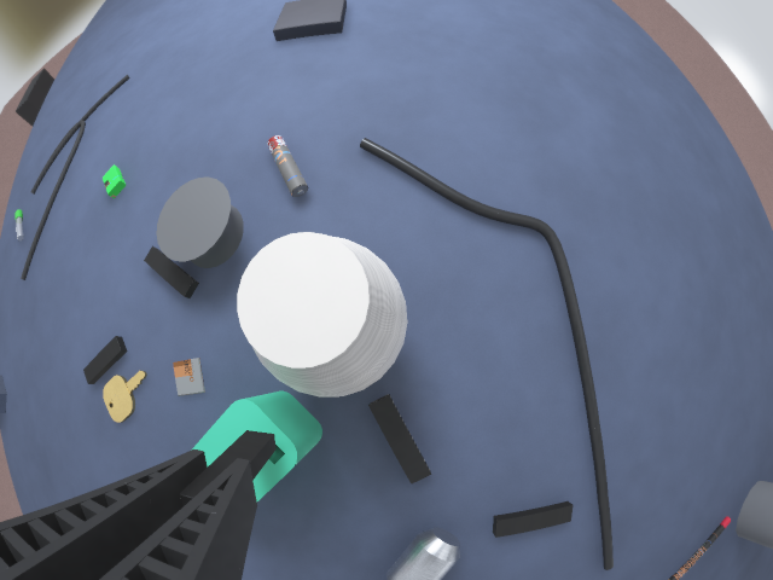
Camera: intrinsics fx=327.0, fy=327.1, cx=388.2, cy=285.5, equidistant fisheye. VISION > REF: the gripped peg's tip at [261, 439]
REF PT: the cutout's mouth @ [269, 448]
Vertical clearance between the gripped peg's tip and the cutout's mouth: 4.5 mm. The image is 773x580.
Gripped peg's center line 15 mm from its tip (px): [244, 458]
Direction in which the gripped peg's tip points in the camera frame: [0.01, 0.01, 1.00]
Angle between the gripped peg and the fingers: 0°
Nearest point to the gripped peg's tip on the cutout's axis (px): [264, 451]
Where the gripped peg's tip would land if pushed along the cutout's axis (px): [265, 437]
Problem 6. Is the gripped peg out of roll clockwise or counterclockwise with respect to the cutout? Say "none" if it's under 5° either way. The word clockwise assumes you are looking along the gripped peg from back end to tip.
Counterclockwise
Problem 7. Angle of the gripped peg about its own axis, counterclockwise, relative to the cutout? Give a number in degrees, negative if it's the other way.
+42
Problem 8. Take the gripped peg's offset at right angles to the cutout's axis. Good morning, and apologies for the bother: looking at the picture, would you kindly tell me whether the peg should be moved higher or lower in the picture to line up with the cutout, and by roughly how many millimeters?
Lower, by 4.4 mm
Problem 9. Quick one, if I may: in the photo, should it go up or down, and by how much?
Down, 4.4 mm
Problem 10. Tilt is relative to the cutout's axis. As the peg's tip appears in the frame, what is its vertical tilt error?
Tip tilted up
